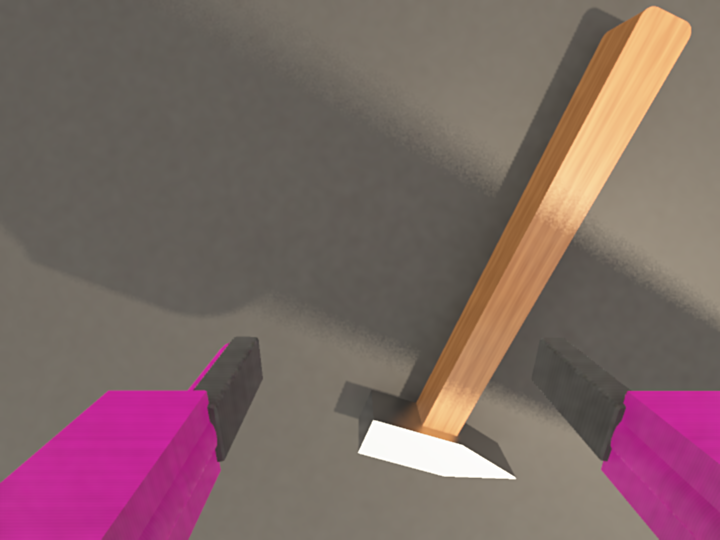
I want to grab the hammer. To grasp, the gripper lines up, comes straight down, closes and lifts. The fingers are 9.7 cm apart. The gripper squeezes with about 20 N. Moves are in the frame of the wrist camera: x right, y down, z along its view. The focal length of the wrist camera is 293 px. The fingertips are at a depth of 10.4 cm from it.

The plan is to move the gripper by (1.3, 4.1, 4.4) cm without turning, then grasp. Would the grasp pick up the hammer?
Yes.

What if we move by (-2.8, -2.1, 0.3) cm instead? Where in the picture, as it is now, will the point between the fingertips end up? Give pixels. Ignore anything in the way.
(321, 298)
